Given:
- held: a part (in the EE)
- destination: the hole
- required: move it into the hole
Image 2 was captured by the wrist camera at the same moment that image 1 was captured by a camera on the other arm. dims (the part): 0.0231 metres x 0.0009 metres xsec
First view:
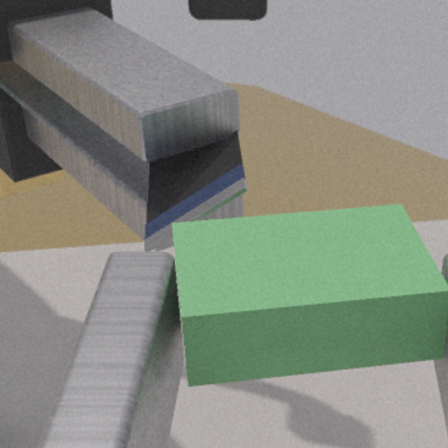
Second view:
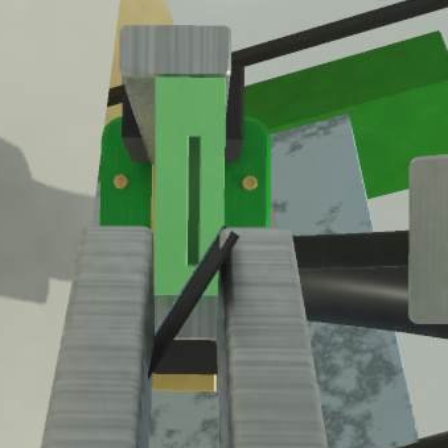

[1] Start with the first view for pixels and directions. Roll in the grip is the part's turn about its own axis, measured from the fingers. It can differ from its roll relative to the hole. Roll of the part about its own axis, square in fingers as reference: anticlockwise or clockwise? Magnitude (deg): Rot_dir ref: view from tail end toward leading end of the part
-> Clockwise, 32°
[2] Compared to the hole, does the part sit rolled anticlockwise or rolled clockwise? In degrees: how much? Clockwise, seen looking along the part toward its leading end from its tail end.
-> Clockwise, 32°
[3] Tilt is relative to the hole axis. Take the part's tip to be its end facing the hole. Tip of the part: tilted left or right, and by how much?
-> Left by 3°
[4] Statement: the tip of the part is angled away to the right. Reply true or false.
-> false
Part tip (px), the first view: (195, 220)
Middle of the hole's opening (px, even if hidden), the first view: (275, 242)
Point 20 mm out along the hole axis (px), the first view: (260, 193)
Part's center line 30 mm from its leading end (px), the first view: (191, 152)
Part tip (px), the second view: (190, 280)
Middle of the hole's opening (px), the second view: (193, 201)
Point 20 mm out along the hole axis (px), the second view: (192, 207)
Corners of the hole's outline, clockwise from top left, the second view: (188, 136), (200, 136), (198, 265), (187, 265)
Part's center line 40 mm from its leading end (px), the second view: (191, 305)
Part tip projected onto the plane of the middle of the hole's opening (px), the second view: (191, 272)
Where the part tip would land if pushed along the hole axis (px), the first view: (199, 250)
